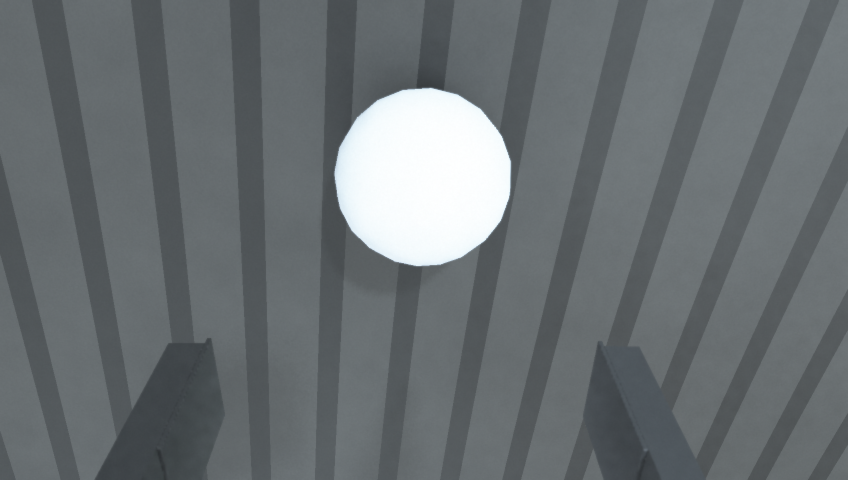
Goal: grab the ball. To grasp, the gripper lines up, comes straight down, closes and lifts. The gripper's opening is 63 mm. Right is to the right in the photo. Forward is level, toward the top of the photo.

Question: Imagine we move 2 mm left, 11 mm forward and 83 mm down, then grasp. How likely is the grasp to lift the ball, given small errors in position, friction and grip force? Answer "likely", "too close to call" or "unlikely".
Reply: too close to call

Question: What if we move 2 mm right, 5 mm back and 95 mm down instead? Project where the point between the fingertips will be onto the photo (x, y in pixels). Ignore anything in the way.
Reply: (415, 178)

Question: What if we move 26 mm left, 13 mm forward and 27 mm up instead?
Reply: (192, 452)
